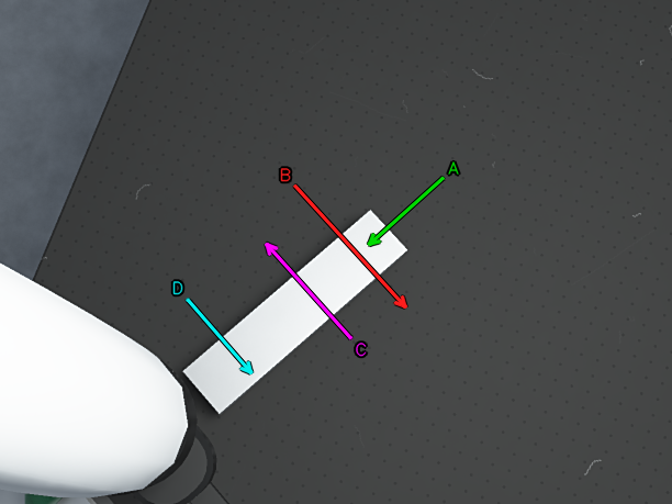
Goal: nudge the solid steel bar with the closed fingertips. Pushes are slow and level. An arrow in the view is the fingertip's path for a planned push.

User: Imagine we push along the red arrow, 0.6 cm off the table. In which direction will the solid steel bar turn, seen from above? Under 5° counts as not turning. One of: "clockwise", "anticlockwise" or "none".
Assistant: clockwise
